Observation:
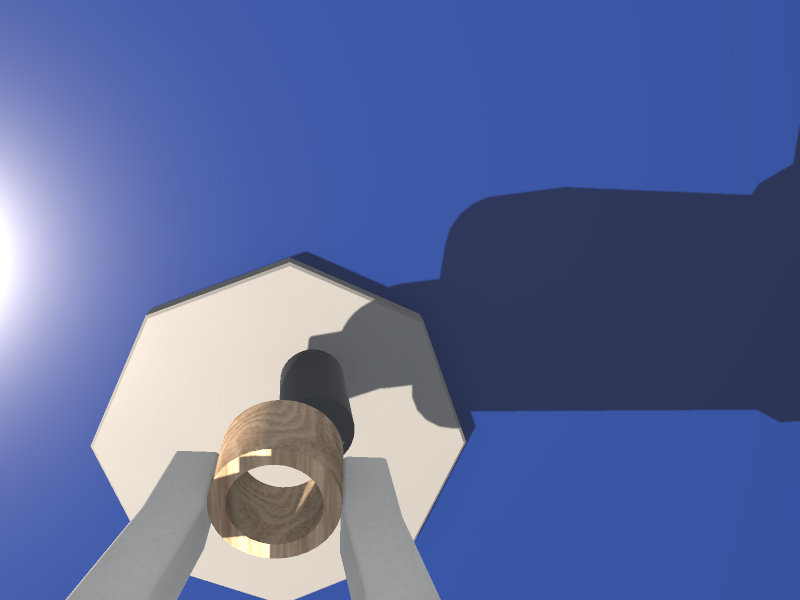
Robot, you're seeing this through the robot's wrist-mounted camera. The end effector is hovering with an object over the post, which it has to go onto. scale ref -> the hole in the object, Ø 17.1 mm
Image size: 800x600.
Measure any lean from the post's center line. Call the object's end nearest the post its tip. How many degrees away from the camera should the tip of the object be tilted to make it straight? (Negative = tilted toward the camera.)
8°

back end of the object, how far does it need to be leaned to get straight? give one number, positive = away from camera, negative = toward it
-8°

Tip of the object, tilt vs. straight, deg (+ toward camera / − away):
8°

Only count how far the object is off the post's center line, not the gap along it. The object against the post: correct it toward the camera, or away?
away

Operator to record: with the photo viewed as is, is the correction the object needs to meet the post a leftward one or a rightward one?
Rightward

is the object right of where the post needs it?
no

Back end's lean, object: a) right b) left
b
